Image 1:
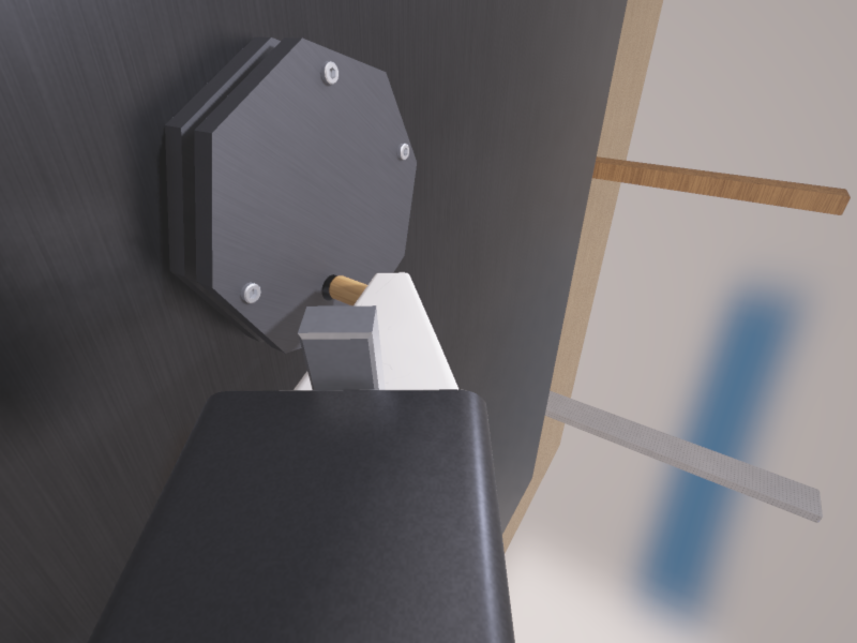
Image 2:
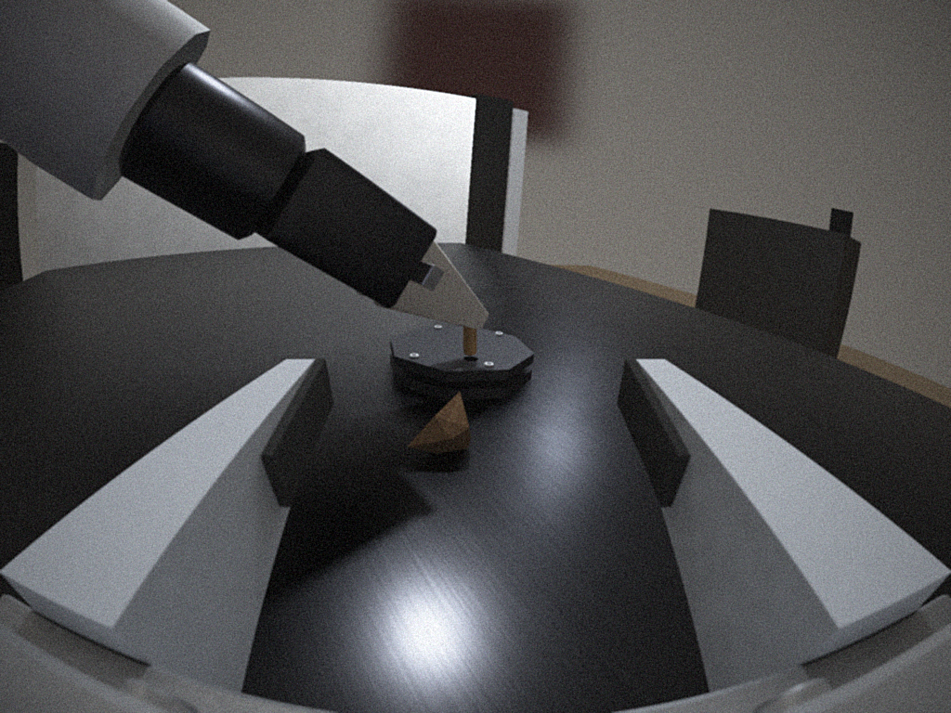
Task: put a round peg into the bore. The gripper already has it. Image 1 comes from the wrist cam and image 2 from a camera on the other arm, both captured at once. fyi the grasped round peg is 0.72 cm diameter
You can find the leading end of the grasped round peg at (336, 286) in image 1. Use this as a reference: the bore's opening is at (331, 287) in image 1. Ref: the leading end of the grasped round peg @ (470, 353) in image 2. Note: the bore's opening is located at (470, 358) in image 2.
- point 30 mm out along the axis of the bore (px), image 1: (414, 316)
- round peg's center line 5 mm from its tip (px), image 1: (348, 291)
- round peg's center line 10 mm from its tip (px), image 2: (469, 336)
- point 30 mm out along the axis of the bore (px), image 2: (474, 303)
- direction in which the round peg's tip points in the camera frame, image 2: [0.00, 0.93, 0.36]
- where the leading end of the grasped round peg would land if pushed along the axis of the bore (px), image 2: (469, 358)
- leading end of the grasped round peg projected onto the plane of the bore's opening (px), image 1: (330, 284)

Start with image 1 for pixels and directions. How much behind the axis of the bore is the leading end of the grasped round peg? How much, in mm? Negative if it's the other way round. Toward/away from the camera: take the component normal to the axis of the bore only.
-0.7

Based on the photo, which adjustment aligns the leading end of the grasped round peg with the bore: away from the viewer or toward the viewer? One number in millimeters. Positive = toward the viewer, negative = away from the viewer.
-0.7

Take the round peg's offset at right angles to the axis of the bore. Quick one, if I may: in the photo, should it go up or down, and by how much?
Down, 0.8 mm

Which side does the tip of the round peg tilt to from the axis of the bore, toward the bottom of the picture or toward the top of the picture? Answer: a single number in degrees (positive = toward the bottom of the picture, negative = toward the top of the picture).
-2

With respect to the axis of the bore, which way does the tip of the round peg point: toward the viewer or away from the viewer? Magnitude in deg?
away, 4°
